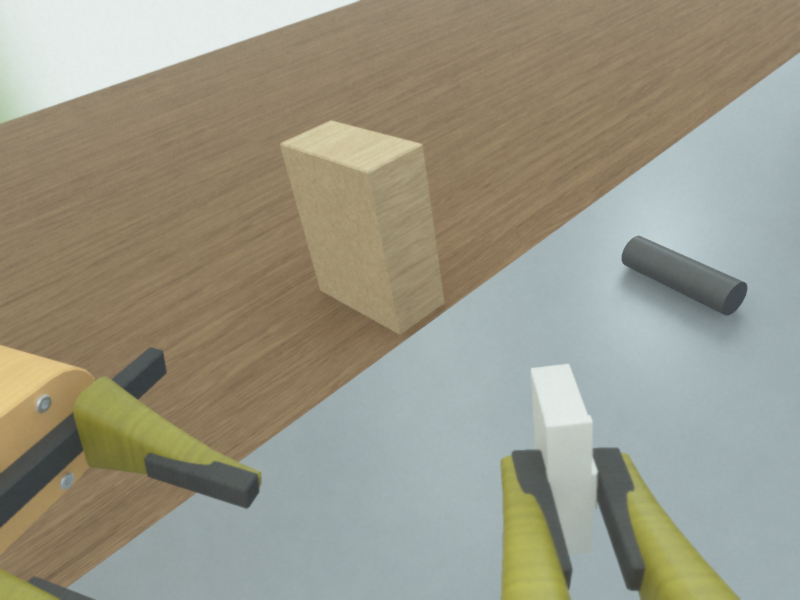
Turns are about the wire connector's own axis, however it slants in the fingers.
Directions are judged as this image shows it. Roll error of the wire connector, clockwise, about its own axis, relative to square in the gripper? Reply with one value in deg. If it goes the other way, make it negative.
-6
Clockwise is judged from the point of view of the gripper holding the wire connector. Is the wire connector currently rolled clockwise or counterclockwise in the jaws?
counterclockwise
